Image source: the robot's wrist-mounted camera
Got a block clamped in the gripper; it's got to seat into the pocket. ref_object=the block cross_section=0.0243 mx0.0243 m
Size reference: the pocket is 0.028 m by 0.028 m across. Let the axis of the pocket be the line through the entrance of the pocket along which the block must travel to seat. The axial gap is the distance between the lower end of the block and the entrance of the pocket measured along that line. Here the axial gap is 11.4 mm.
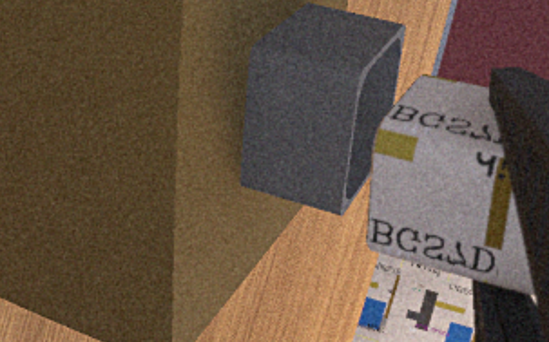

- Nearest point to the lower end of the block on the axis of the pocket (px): [430, 131]
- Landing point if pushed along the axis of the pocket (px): [330, 142]
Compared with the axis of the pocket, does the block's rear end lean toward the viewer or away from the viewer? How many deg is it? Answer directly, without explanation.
Toward, 5.2 degrees
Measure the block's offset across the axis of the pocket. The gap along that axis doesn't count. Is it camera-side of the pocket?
Yes.
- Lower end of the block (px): [395, 160]
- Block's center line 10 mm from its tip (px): [454, 174]
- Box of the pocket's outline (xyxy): [342, 29, 404, 211]
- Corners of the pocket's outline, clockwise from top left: [404, 29], [385, 149], [342, 211], [361, 77]
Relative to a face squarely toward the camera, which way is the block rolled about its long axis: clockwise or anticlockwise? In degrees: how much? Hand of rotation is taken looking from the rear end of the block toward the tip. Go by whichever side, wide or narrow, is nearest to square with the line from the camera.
Anticlockwise, 32.4 degrees
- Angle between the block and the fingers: 62.9 degrees
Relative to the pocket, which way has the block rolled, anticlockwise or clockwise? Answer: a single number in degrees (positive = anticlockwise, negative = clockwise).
3.3
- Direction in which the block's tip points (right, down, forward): [-0.90, -0.20, 0.38]
